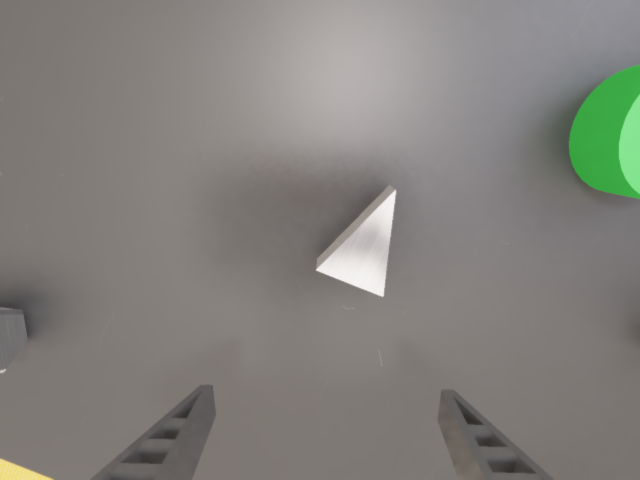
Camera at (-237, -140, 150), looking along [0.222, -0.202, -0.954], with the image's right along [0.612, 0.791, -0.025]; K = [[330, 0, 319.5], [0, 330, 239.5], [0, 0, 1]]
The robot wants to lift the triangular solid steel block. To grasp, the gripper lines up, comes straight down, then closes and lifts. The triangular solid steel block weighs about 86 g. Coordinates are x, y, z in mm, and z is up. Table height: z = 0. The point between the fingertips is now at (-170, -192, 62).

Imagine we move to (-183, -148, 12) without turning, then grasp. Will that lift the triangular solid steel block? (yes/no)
yes

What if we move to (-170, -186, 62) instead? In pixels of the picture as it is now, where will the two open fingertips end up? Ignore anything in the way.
(227, 391) and (455, 395)

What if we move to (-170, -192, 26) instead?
(241, 338) and (412, 340)

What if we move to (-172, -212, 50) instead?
(182, 397) and (380, 401)
